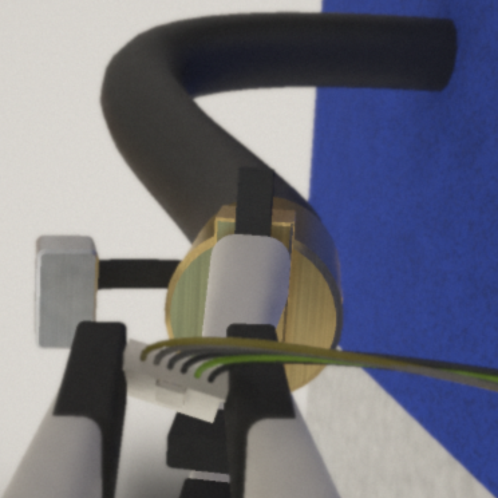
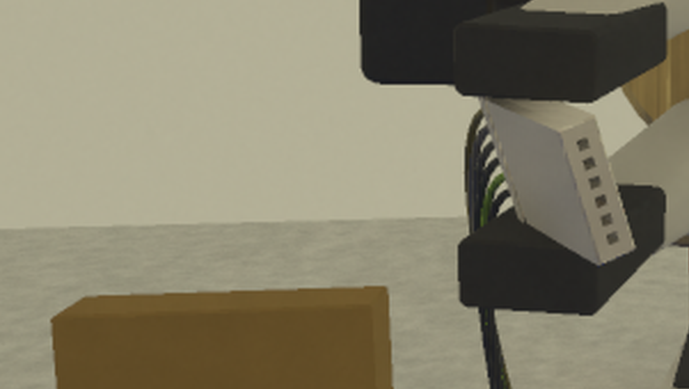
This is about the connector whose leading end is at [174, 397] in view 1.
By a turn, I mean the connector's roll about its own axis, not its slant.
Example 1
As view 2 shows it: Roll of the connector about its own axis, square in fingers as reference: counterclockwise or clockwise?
Counterclockwise
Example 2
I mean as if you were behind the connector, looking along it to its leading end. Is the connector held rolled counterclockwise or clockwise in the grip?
Clockwise
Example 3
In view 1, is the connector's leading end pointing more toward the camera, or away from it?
Away
